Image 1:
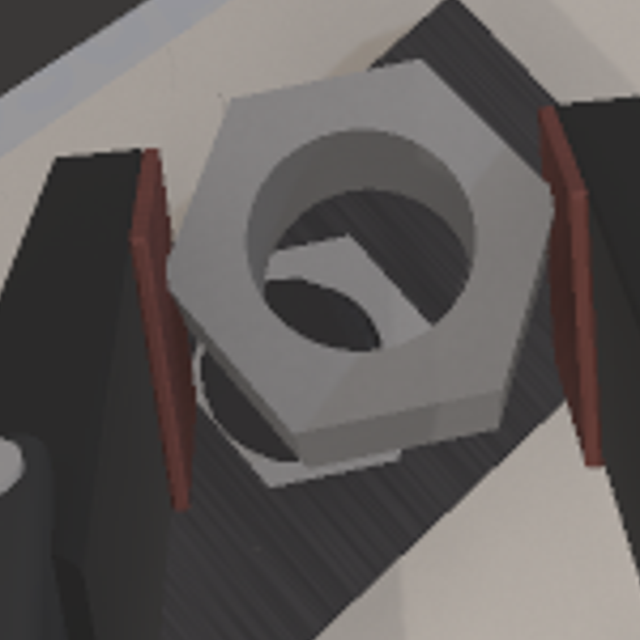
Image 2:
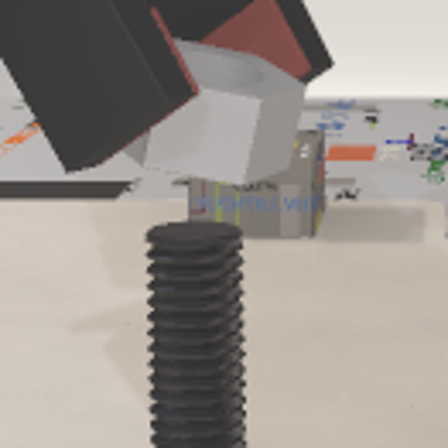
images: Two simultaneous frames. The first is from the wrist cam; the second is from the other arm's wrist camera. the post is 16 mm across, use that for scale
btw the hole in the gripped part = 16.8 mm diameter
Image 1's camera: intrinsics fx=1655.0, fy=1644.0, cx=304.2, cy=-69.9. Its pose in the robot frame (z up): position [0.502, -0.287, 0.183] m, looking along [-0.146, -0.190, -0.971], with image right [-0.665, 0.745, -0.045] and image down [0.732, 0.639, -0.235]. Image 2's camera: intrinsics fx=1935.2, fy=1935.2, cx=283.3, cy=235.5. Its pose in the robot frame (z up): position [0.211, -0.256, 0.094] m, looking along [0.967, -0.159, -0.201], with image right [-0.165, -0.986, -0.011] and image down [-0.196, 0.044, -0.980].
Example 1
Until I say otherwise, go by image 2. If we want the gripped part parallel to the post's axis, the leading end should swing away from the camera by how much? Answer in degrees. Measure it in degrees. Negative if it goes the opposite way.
-8

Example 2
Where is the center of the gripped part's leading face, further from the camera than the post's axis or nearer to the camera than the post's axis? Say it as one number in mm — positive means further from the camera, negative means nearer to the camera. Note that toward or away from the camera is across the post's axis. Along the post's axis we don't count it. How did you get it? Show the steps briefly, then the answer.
Leading end at (193, 152), post at (194, 229)
Gap along the axis ≈ 14.0 mm
Pushed straight on, it lands at (195, 242)
Its miss has a component of 12.4 px nearer to the camera
Scale that way ≈ 1.28 px/mm
Offset = 12.4 / 1.28 = 9.7 mm
Final answer: -9.7

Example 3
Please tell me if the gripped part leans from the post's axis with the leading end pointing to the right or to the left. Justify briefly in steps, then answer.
Leading end at (193, 152)
10 mm back along its center line: (206, 89)
If it were straight, that would be at (192, 86)
The difference has a component of 14.0 px to the right
At about 6.64 px/mm, that's 14.0 / 6.64 = 2.1 mm
Its tail end leans asin(2.1 / 10) = 12° that way, so its leading end points to the left
Final answer: left
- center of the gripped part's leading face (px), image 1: (368, 288)
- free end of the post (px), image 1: (288, 368)
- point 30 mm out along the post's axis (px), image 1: (264, 378)
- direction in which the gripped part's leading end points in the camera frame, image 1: [0.08, 0.47, 0.88]
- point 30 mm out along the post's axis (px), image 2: (190, 40)
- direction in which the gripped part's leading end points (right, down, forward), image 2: [-0.21, 0.92, 0.32]
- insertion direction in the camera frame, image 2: [0.01, 0.98, 0.20]
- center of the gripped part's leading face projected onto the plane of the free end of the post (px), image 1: (369, 292)

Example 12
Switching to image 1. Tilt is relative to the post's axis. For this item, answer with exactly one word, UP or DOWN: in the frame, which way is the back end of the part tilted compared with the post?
UP

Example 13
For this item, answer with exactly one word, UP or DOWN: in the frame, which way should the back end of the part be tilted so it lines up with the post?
DOWN
